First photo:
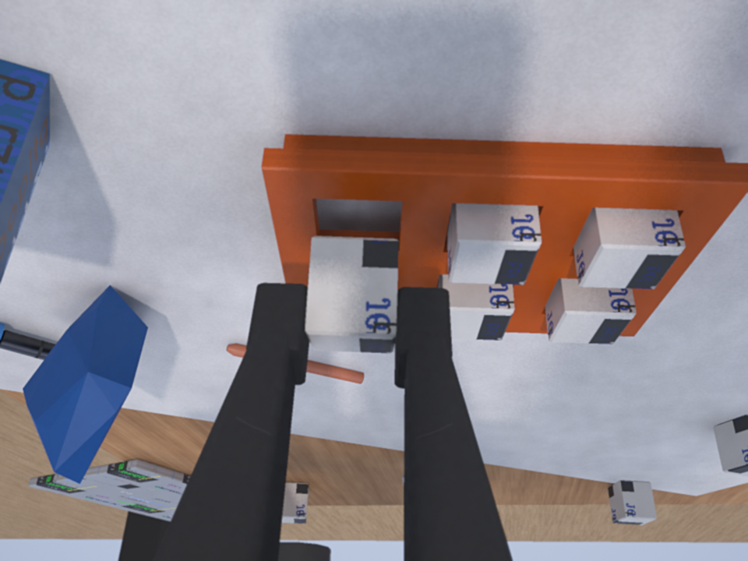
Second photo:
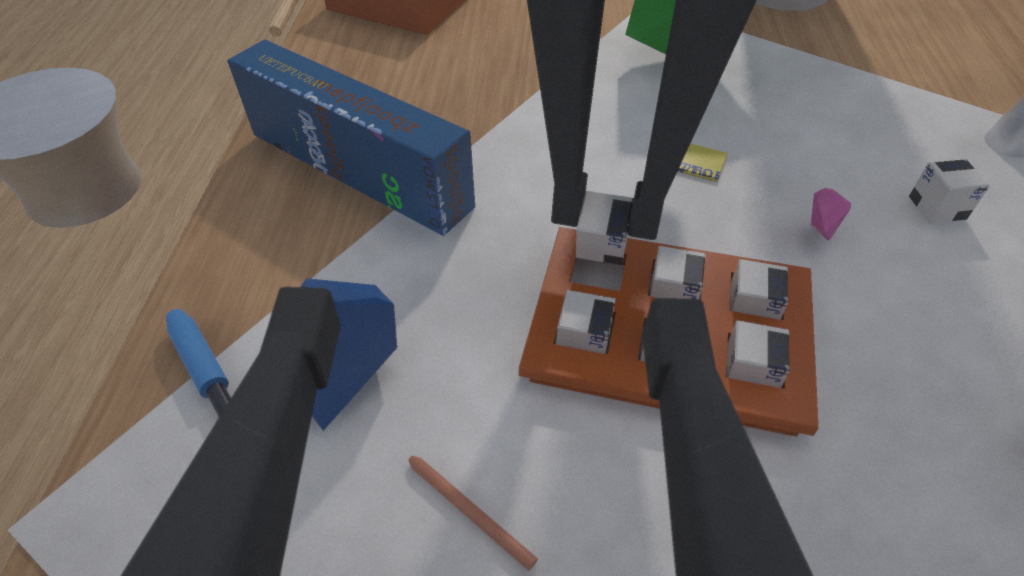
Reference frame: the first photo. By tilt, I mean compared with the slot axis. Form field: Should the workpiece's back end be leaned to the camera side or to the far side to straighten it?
The back end should be leaned 13° to the camera side.
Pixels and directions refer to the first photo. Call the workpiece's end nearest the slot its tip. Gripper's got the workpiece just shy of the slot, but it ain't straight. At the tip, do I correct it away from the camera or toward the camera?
Away
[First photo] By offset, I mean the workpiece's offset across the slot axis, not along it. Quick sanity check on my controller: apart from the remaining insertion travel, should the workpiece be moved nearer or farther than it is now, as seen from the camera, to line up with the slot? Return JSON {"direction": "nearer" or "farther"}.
{"direction": "farther"}
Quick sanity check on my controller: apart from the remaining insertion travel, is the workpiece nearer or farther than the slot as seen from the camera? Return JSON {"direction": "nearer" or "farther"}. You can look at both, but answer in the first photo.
{"direction": "nearer"}
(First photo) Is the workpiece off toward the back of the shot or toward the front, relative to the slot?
Toward the front
